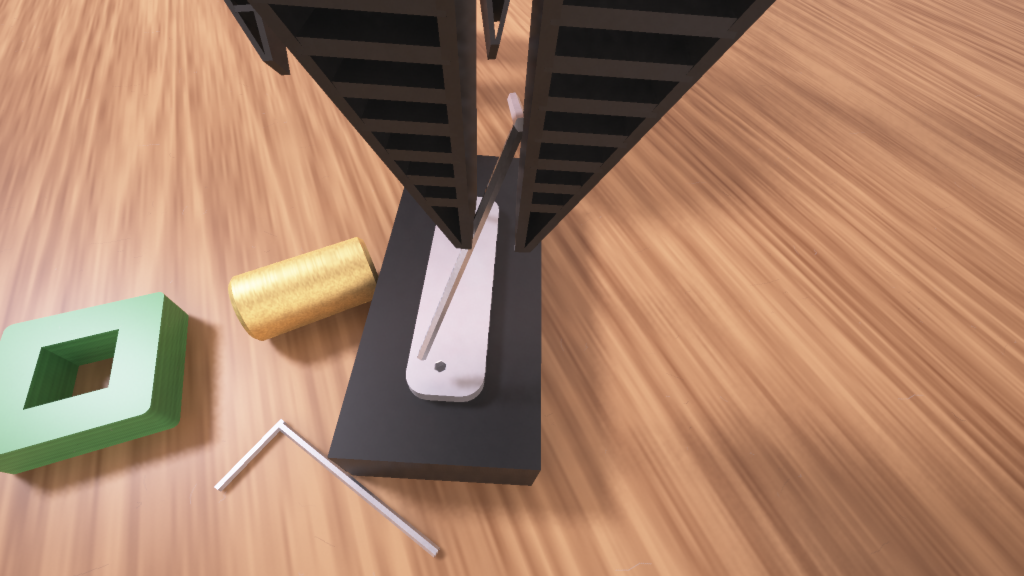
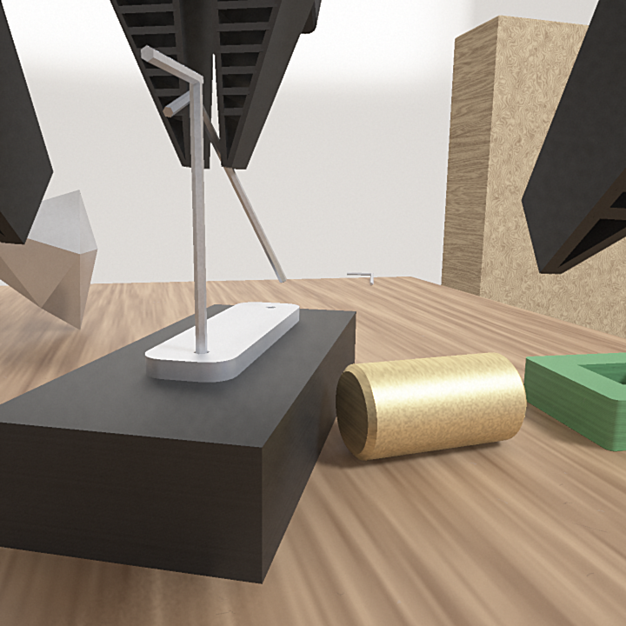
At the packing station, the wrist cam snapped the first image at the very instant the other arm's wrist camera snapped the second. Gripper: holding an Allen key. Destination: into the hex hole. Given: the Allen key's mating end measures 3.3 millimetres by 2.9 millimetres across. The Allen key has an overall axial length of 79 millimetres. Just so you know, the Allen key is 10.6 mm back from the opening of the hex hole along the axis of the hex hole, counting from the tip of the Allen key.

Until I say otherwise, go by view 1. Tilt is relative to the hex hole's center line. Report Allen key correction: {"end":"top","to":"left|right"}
{"end":"top","to":"left"}
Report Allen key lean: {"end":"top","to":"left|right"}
{"end":"top","to":"right"}
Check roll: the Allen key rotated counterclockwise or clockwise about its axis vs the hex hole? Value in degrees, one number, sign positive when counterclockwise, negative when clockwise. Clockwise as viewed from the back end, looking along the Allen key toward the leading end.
1
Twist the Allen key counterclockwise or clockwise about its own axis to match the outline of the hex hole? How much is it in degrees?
1 deg clockwise
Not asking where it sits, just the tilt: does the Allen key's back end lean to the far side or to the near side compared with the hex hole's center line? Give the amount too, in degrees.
13 deg to the far side
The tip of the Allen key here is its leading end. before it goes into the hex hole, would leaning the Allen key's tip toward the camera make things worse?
yes
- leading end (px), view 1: [421, 357]
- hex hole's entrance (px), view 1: [440, 366]
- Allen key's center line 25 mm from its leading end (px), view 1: [446, 298]
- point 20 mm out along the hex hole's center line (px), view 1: [434, 339]
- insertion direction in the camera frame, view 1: [-0.06, 0.56, 0.82]
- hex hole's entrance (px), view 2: [270, 307]
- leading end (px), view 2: [283, 281]
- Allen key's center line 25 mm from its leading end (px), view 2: [257, 226]
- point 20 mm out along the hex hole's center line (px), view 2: [270, 257]
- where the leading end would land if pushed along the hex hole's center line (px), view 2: [283, 306]
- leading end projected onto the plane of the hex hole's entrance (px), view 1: [425, 370]
